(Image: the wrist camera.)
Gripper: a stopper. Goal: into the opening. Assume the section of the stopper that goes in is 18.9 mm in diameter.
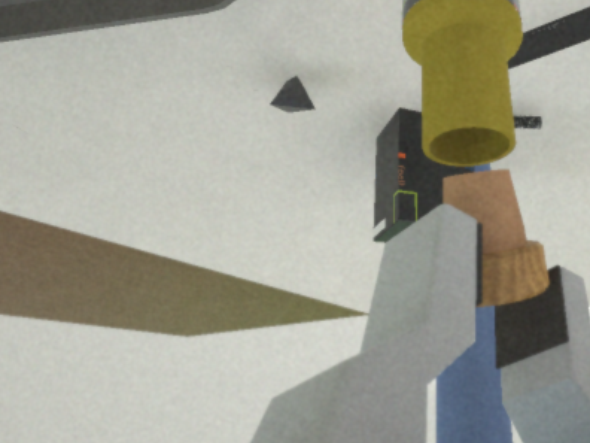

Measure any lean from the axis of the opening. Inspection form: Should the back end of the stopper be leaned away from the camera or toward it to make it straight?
The back end should be leaned 21° toward the camera.

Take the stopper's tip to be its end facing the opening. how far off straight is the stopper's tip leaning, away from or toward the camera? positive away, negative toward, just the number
-21°

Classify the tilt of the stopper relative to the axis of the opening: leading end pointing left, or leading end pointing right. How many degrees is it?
4° left

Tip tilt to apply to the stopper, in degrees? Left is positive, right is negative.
-4°

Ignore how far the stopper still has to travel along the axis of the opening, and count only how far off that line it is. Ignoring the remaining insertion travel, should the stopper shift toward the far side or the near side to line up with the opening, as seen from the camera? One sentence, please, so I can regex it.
It should shift toward the near side.
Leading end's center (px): (476, 173)
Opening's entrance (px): (469, 146)
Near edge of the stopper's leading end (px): (477, 172)
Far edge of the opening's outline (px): (470, 163)
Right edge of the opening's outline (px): (509, 144)
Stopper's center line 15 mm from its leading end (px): (484, 237)
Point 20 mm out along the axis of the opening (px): (474, 227)
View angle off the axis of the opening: 63°
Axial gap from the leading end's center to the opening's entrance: 6.3 mm
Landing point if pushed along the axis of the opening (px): (474, 150)
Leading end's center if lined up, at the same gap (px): (470, 170)
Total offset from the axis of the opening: 2.3 mm
